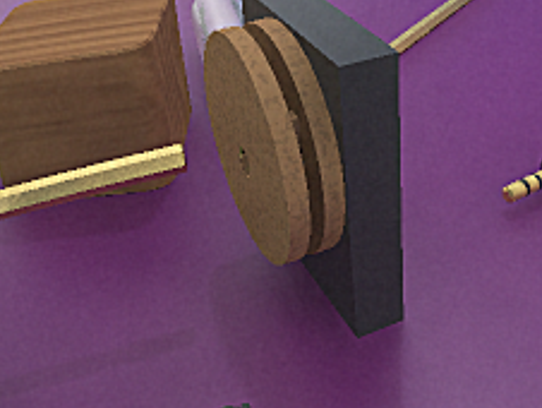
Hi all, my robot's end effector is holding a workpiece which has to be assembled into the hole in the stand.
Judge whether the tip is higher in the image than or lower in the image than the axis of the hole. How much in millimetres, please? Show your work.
Tip at [184, 157], hole at [244, 161]
Gap along the axis ≈ 8.7 mm
Pushed straight in, it lands at [233, 142]
Its miss has a component of 21.3 px up in the image
Scale that way ≈ 6.06 px/mm
Offset = 21.3 / 6.06 = 3.5 mm
Final answer: higher, 3.5 mm

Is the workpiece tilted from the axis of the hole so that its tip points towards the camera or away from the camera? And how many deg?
towards, 6 degrees

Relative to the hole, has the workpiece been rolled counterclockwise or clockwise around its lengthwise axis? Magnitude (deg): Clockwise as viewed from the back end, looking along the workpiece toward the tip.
Can't tell exactly from this view: probably between 20 degrees clockwise and 20 degrees counterclockwise. I'd look again from closer, or from another side.

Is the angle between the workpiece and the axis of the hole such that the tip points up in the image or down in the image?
down

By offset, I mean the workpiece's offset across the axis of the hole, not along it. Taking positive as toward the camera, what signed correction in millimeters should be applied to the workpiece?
+3.9 mm

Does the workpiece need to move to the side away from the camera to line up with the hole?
No

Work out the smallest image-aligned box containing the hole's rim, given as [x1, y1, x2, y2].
[239, 147, 249, 175]

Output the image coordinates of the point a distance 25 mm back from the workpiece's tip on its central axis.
[38, 194]

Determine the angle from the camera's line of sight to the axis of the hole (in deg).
77 degrees

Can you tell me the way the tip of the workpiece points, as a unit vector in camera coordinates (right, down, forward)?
[0.91, -0.25, 0.33]

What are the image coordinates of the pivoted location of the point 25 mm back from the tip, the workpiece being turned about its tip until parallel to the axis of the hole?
[40, 205]
